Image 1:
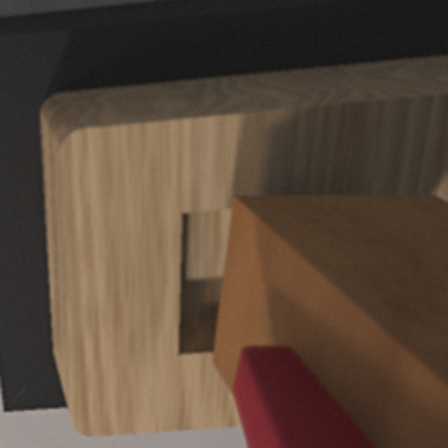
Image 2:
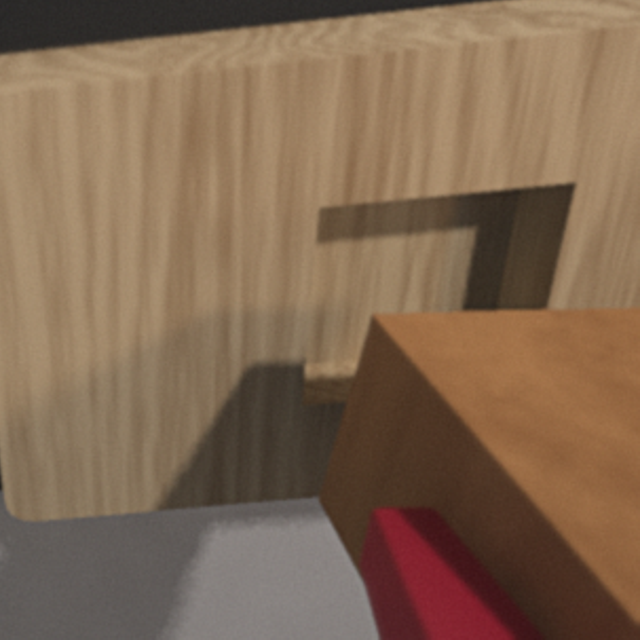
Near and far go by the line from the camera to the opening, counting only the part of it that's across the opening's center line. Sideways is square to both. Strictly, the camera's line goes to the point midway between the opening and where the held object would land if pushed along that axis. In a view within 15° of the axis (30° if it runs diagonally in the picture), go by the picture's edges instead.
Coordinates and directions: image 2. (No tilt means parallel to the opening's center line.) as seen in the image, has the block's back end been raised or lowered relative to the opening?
it's been lowered.
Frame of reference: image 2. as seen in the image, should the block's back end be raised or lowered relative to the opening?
it should be raised.
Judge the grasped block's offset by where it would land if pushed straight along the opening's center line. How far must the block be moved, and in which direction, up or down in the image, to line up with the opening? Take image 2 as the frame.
6 mm up
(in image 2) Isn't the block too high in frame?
No
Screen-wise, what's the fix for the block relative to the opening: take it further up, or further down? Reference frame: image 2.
Take it further up on the screen.
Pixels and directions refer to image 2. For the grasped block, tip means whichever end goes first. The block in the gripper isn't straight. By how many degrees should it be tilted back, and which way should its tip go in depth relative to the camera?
3°, tip away from the camera
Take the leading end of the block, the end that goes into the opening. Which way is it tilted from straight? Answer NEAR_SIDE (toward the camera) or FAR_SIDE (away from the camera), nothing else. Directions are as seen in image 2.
NEAR_SIDE
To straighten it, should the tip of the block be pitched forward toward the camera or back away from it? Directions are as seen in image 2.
The tip should be pitched back away from the camera.
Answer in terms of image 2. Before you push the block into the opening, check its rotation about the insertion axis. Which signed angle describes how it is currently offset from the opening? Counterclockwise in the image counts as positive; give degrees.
-5°
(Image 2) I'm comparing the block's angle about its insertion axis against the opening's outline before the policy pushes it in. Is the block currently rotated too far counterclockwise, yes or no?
No.
